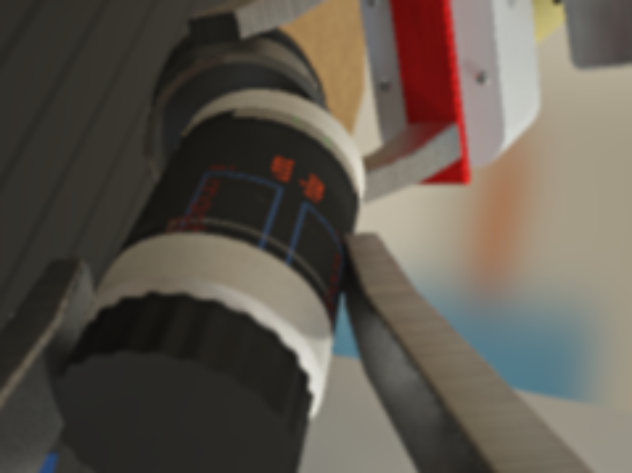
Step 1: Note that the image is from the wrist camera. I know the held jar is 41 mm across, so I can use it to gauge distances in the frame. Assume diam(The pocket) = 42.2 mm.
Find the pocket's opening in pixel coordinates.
(241, 149)
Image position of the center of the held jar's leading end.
(272, 168)
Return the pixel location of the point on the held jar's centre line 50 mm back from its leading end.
(213, 330)
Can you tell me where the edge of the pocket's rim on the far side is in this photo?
(250, 229)
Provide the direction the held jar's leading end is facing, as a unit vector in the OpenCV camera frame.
[0.19, -0.62, 0.76]
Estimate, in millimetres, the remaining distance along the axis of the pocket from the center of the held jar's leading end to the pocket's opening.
19 mm
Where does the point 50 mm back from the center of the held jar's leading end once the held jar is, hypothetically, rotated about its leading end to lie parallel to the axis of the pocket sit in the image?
(288, 260)
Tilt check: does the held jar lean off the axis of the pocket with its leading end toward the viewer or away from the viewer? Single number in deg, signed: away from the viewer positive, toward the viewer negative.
-16
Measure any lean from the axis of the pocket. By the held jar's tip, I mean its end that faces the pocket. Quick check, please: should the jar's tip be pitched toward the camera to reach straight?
No
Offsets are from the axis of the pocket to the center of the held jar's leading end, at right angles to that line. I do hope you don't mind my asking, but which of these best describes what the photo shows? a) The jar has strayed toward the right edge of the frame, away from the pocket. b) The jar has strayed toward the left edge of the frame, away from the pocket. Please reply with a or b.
a
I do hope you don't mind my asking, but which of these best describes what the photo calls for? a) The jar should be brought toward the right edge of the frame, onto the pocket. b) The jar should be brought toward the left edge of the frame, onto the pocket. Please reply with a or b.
b
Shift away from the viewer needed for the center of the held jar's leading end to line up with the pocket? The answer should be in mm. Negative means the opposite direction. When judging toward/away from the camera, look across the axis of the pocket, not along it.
0
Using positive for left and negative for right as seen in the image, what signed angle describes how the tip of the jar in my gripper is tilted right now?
-16°
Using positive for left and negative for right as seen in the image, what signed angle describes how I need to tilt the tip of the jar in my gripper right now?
16°
